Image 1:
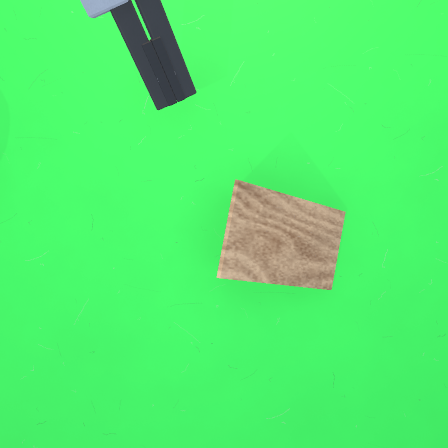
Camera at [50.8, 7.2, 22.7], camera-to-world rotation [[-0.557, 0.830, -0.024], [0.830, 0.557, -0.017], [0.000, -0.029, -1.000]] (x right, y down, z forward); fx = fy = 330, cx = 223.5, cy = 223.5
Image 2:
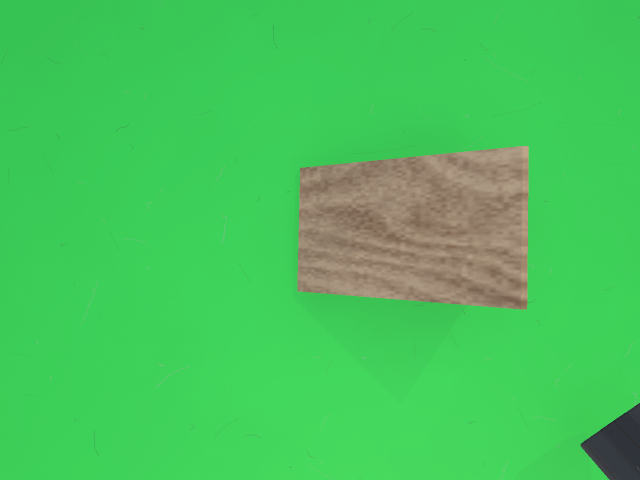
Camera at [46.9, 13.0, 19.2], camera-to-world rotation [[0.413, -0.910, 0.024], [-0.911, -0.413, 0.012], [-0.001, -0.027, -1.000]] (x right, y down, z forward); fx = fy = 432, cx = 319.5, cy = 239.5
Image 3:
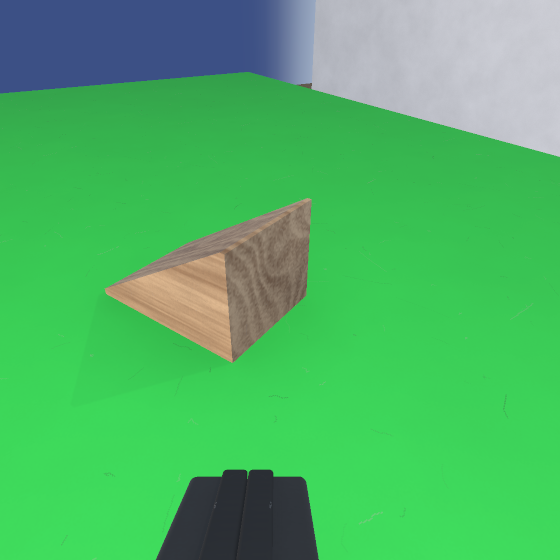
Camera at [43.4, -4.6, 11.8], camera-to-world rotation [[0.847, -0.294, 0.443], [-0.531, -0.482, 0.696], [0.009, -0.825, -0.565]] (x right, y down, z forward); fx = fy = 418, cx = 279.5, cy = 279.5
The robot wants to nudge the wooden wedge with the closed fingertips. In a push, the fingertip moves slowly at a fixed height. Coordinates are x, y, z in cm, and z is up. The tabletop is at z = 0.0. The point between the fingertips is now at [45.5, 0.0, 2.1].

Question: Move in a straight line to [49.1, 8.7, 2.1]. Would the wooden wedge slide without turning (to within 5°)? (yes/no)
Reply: yes

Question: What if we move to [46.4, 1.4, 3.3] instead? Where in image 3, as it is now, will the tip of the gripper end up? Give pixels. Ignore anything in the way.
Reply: [250, 409]

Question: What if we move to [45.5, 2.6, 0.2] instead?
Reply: [208, 462]
